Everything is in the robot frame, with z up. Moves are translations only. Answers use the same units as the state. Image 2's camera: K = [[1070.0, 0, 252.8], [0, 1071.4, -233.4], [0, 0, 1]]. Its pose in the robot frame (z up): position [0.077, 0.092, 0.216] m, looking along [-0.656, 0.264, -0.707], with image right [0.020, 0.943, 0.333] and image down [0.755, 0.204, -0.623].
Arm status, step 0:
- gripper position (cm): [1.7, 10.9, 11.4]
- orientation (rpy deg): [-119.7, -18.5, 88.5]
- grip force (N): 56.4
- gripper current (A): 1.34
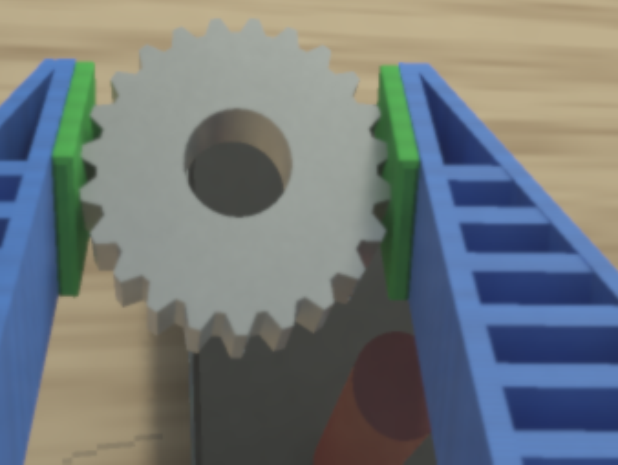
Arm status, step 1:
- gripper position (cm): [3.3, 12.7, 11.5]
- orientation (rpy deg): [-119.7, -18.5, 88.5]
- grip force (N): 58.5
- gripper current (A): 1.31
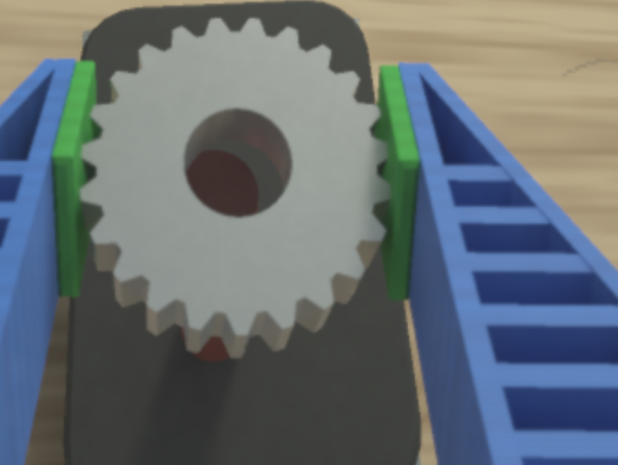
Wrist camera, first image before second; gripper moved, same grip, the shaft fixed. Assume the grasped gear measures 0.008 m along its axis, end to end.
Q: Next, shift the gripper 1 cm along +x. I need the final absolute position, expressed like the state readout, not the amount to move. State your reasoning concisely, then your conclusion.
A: Now at [3.3, 12.7, 11.5]
Move by [1.0, 0.0, 0.0]
x: 3.3 + 1.0 = 4.3
y: 12.7 + 0.0 = 12.7
z: 11.5 + 0.0 = 11.5
So: [4.3, 12.7, 11.5]
